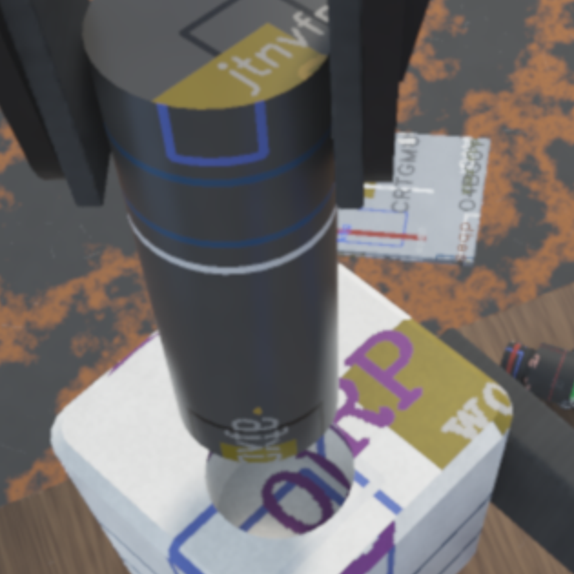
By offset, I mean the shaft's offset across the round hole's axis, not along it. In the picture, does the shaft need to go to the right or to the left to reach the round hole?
It needs to go to the right.
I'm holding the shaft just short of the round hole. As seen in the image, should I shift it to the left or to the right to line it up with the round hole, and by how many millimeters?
To the right, 1 mm
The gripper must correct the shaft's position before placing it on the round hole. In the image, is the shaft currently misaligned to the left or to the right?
To the left
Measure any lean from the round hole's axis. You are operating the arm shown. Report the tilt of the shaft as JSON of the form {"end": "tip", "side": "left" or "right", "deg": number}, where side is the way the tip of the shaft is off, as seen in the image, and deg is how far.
{"end": "tip", "side": "left", "deg": 2}
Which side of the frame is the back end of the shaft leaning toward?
Right
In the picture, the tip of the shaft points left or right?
left
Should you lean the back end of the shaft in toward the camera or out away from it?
toward
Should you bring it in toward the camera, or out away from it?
In toward the camera
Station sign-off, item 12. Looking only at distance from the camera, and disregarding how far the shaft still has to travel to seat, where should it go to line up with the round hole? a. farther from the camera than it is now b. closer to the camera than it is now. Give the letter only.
b
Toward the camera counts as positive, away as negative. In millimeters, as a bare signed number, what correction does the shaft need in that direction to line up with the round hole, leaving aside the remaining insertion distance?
3
